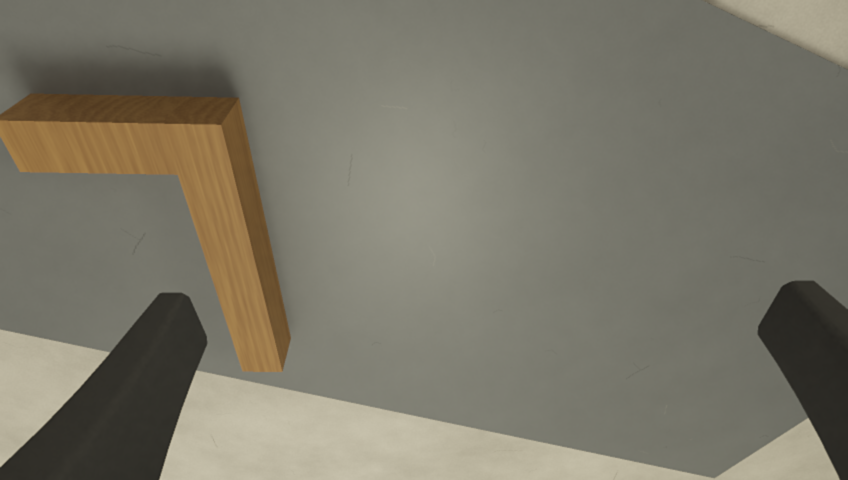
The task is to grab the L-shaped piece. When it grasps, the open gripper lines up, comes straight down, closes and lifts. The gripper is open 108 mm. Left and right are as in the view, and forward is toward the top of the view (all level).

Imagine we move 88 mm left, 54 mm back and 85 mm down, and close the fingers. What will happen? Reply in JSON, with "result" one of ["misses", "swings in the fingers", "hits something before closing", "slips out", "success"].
{"result": "misses"}
